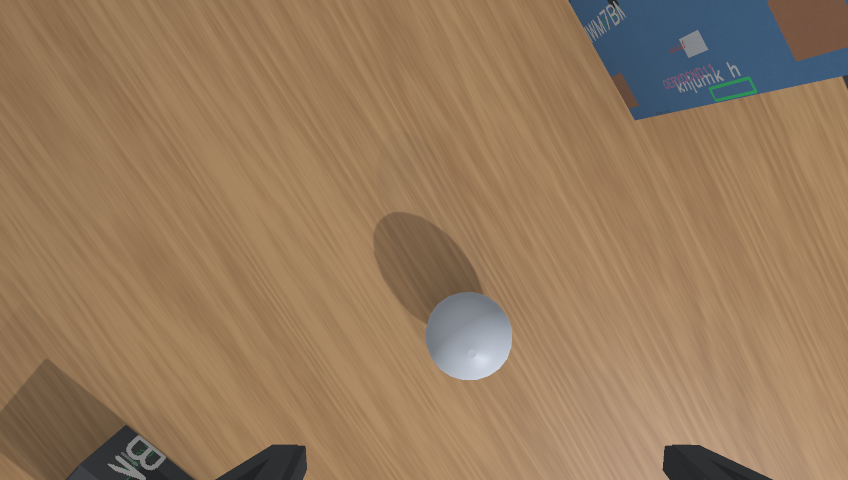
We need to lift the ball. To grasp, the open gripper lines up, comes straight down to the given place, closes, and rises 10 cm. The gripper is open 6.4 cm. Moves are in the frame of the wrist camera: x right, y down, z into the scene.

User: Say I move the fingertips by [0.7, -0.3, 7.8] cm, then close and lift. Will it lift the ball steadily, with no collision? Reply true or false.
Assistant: true
